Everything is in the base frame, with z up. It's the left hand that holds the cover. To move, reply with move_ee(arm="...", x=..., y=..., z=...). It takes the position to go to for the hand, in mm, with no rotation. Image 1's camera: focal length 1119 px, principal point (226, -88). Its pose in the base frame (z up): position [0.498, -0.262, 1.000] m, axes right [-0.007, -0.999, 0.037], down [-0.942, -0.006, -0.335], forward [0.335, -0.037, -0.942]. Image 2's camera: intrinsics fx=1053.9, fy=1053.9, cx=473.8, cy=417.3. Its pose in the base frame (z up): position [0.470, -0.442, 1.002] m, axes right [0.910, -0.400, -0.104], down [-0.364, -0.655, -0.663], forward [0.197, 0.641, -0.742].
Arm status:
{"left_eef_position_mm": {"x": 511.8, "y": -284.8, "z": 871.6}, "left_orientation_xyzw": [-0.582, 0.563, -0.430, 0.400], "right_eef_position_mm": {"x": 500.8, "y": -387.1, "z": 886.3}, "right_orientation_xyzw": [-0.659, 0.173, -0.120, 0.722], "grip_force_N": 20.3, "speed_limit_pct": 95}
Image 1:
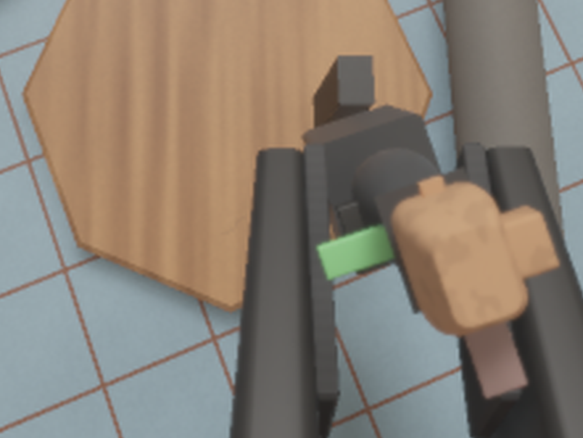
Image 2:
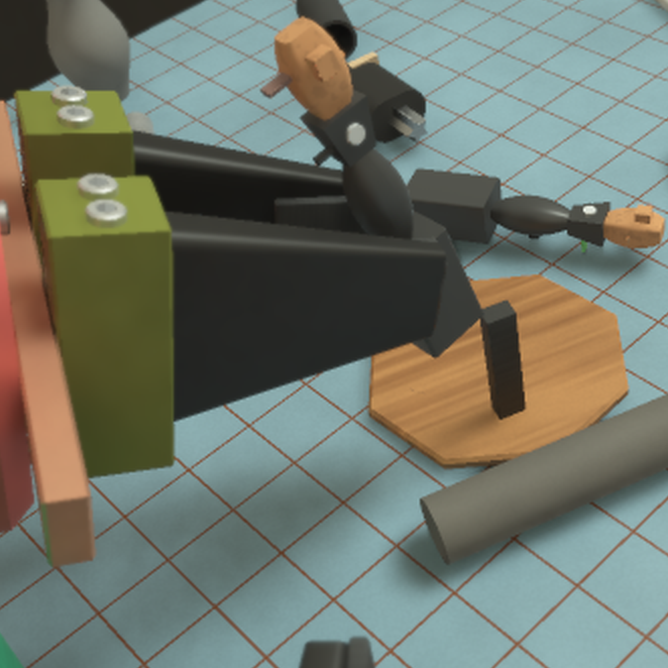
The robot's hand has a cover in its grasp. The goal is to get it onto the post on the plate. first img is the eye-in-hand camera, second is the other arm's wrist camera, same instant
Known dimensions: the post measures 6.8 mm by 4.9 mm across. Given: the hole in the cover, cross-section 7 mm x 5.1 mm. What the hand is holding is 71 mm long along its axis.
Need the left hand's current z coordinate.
871.6
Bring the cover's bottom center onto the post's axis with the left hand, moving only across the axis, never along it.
move_ee(arm="left", x=524.3, y=-284.7, z=871.6)
